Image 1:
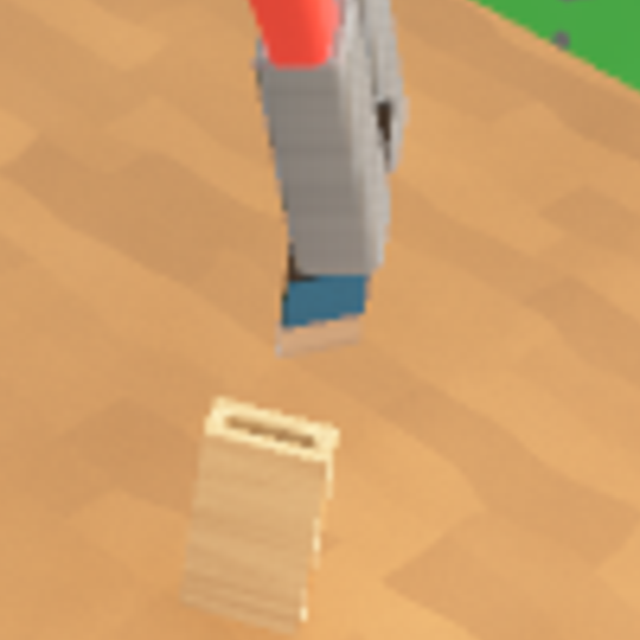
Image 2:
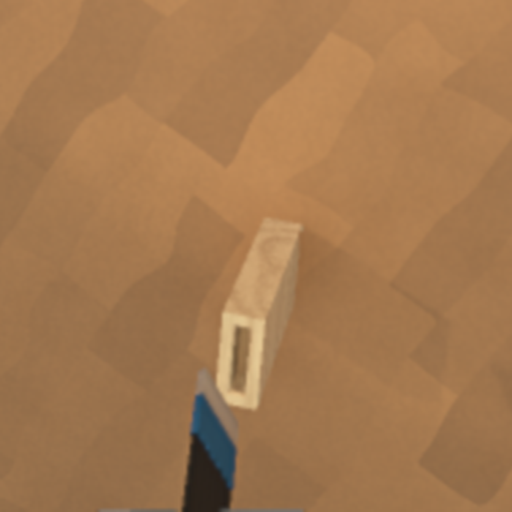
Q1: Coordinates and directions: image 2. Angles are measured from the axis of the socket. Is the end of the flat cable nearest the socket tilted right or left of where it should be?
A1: left

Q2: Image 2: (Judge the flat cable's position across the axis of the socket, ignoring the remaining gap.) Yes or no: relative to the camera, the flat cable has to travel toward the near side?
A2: No

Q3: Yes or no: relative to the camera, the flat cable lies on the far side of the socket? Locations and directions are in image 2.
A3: No

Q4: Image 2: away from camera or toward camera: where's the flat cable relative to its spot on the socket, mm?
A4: toward camera, 2.7 mm

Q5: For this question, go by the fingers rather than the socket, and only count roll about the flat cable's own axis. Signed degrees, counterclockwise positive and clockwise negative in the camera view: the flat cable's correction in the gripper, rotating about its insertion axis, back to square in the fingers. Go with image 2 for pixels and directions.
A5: -26°

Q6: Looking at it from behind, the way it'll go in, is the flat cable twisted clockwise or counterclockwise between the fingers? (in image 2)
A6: counterclockwise

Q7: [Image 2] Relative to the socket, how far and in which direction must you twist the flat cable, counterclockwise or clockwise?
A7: Twist it 33° clockwise.
